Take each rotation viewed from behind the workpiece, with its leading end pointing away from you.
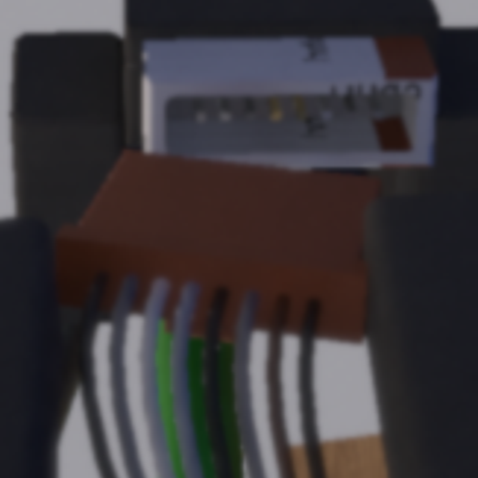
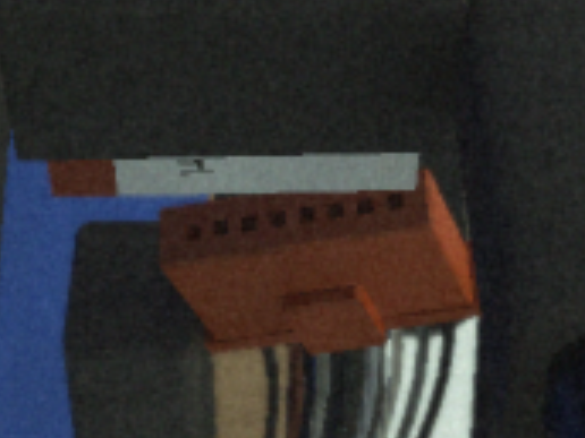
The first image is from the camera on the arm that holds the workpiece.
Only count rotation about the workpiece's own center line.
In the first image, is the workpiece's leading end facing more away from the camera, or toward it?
away
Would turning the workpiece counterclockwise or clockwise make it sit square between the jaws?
counterclockwise
